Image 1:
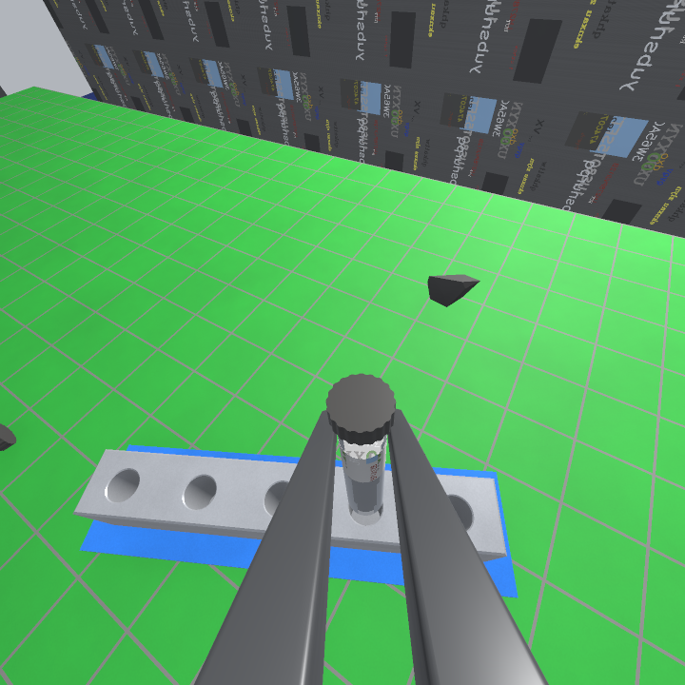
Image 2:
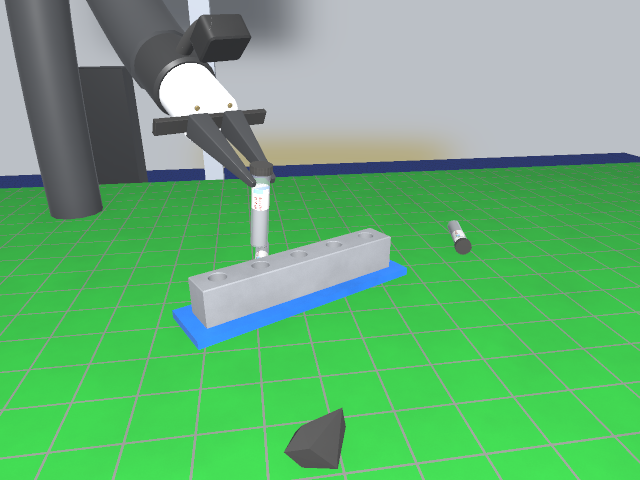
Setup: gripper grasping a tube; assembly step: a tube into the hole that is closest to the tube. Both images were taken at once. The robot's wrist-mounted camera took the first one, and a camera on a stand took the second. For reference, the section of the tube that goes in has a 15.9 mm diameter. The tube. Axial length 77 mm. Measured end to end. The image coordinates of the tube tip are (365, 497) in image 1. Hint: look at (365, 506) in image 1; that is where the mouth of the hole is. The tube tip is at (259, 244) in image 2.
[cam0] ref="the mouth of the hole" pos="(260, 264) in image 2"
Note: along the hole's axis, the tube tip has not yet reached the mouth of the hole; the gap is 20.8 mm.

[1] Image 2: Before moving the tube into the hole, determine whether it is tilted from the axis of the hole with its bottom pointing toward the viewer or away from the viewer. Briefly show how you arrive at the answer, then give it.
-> If it were straight, the tube would be seen about 67° from end-on
It's seen about 62° from end-on
Its rear end leans 67 - 62 = 5° toward the viewer, so its bottom points away from the viewer
So: Away
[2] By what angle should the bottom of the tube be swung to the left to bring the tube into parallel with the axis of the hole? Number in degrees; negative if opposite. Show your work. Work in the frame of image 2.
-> Bottom at (259, 244)
50 mm back along its center line: (260, 194)
If it were straight, that would be at (256, 192)
The difference has a component of 4.2 px to the right
At about 1.14 px/mm, that's 4.2 / 1.14 = 3.7 mm
Its rear end leans asin(3.7 / 50) = 4° that way, so its bottom points to the left
So: -4
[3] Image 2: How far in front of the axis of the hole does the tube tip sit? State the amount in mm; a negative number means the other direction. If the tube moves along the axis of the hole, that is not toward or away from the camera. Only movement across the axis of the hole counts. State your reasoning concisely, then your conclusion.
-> Bottom at (259, 244), hole at (260, 264)
Gap along the axis ≈ 20.8 mm
Pushed straight in, it lands at (260, 264)
Its miss has a component of 0.0 px away from the viewer
Scale that way ≈ 0.45 px/mm
Offset = 0.0 / 0.45 = 0.0 mm
So: 0.0
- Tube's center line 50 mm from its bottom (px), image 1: (362, 445)
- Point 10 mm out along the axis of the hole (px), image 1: (365, 502)
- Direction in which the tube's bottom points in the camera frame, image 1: [0.07, 0.69, 0.73]
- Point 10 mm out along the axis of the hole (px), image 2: (259, 255)
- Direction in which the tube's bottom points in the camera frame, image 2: [-0.09, 0.88, 0.47]
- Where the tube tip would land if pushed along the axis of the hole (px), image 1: (365, 506)
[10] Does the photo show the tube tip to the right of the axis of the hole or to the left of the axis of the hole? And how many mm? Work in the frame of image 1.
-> 0.0 mm
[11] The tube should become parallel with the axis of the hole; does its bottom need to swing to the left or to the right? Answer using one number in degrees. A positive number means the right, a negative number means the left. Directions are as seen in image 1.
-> -1
